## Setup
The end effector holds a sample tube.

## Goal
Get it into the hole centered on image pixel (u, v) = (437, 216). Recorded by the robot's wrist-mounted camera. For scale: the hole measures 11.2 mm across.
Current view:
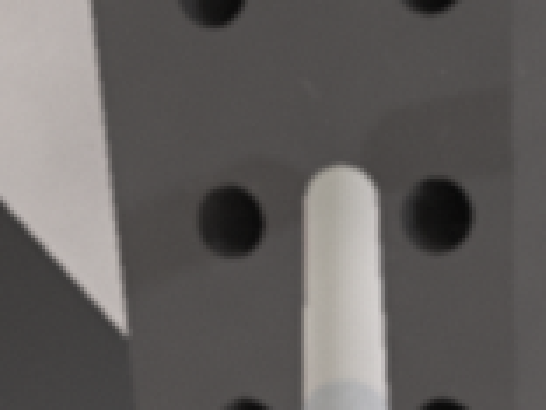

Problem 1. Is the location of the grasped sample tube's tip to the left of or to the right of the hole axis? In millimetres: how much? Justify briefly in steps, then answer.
Tip at [341, 196], hole at [437, 216]
Gap along the axis ≈ 9.1 mm
Pushed straight in, it lands at [357, 192]
Its miss has a component of 80.1 px to the left
Scale that way ≈ 6.48 px/mm
Offset = 80.1 / 6.48 = 12.4 mm
=> left, 12.4 mm
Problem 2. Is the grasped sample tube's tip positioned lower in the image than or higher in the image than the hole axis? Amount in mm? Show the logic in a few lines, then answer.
Tip at [341, 196], hole at [437, 216]
Gap along the axis ≈ 9.1 mm
Pushed straight in, it lands at [357, 192]
Its miss has a component of 22.3 px toward the top of the picture
Scale that way ≈ 7.05 px/mm
Offset = 22.3 / 7.05 = 3.2 mm
=> higher, 3.2 mm
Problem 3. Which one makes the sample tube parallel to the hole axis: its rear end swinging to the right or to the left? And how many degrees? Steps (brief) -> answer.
Tip at [341, 196]
30 mm back along its center line: [343, 314]
If it were straight, that would be at [280, 210]
The difference has a component of 52.9 px to the right
At about 7.49 px/mm, that's 52.9 / 7.49 = 7.1 mm
Its rear end leans asin(7.1 / 30) = 14° that way, so its tip points to the left
=> left, 14 degrees
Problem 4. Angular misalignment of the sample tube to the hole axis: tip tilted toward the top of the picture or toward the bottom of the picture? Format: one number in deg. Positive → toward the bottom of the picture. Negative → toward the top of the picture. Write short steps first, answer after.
Tip at [341, 196]
30 mm back along its center line: [343, 314]
If it were straight, that would be at [280, 210]
The difference has a component of 105.8 px toward the bottom of the picture
At about 8.12 px/mm, that's 105.8 / 8.12 = 13.0 mm
Its rear end leans asin(13.0 / 30) = 26° that way, so its tip points toward the top of the picture
=> -26
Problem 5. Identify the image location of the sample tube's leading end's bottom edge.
[342, 224]
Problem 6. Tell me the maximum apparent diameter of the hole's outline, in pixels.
79 px
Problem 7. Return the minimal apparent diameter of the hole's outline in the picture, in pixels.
72 px
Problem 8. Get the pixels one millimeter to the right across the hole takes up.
6.5
